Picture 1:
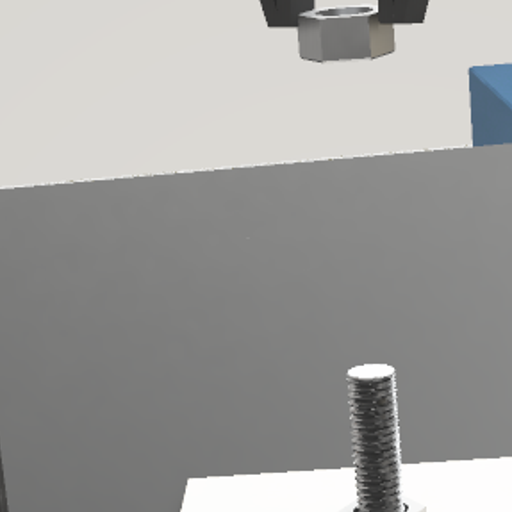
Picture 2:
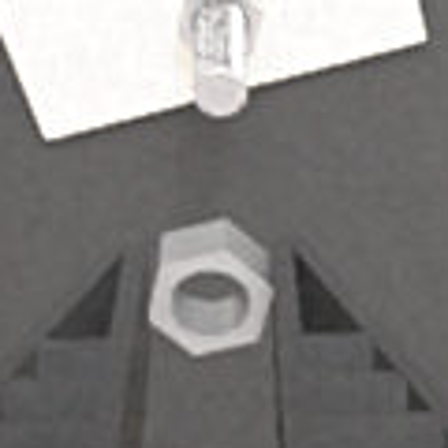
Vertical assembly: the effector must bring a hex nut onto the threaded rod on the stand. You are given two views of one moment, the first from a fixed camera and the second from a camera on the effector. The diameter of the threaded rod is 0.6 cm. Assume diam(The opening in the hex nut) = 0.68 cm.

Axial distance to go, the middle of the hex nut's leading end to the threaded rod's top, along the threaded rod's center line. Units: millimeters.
37.3 mm

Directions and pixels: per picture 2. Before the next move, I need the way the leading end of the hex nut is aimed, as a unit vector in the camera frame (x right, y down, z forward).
[-0.02, -0.56, 0.83]

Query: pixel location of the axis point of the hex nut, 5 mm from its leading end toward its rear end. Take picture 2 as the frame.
(209, 303)

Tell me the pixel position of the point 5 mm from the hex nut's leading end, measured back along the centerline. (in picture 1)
(344, 12)

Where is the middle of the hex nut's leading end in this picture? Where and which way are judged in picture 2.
(210, 269)

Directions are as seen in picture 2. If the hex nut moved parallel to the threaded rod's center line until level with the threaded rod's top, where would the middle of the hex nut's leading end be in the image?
(212, 75)

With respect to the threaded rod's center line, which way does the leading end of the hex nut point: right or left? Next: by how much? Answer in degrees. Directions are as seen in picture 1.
0°

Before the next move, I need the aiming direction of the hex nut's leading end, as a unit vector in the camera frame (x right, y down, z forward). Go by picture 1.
[0.07, 0.94, 0.33]

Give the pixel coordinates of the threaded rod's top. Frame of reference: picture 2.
(219, 93)

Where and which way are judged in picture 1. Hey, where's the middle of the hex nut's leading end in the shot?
(347, 56)

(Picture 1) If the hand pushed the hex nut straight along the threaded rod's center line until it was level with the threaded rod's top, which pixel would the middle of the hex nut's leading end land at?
(370, 365)

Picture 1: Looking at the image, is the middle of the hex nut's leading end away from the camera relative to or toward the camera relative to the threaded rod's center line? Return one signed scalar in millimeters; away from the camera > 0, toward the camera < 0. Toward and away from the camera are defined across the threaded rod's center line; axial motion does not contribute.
+2.3

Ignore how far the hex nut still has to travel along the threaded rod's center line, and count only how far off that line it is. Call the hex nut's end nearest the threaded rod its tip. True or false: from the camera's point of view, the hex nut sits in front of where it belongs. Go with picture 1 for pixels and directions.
False

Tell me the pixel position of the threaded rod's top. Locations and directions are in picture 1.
(370, 370)

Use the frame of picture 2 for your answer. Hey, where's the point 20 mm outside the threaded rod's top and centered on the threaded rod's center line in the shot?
(219, 188)
